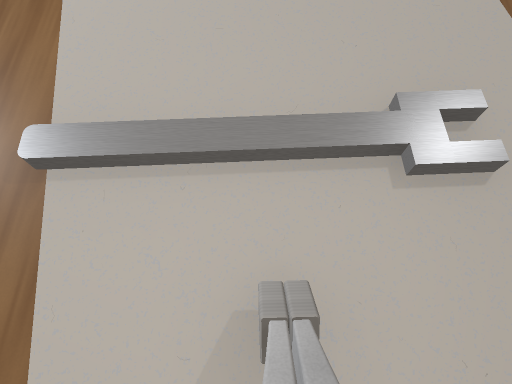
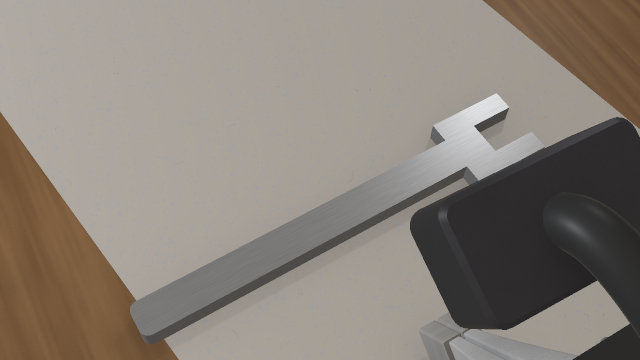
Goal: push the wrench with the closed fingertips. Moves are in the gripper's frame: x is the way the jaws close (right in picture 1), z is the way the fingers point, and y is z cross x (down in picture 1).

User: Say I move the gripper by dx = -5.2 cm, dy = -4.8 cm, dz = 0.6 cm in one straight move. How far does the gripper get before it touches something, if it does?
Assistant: All the way

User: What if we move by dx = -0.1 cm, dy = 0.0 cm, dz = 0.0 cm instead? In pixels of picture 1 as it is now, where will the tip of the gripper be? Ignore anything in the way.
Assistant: (281, 301)
